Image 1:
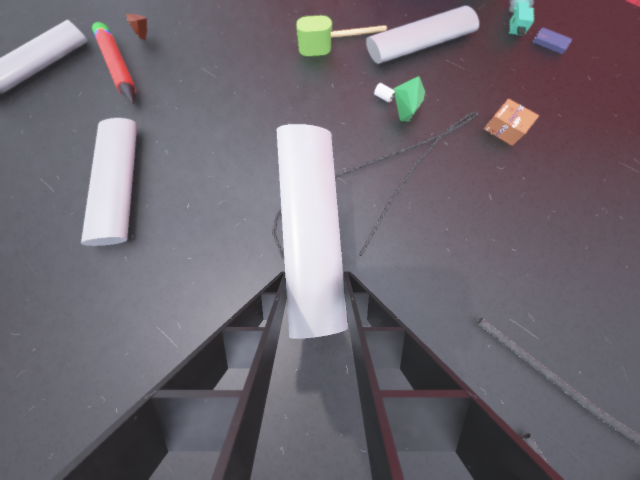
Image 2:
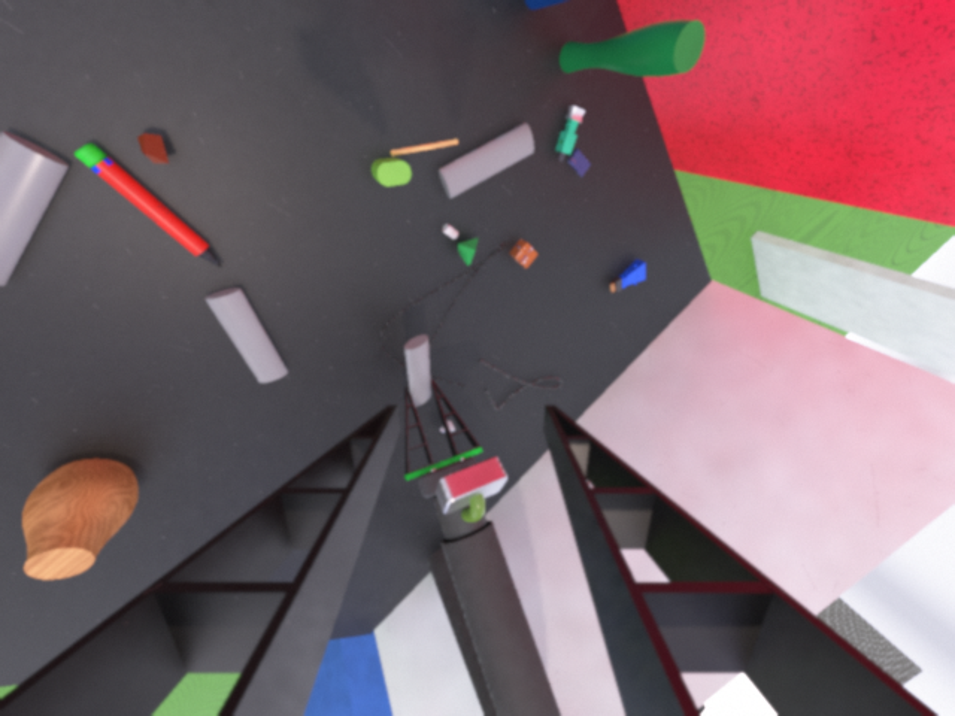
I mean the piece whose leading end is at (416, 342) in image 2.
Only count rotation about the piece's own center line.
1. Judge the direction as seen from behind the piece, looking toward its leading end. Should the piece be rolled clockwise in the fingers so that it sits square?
No
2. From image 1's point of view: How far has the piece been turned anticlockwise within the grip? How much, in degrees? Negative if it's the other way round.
-19
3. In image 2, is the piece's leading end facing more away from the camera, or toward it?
Toward
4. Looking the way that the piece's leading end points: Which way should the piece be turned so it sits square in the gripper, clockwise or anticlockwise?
Anticlockwise
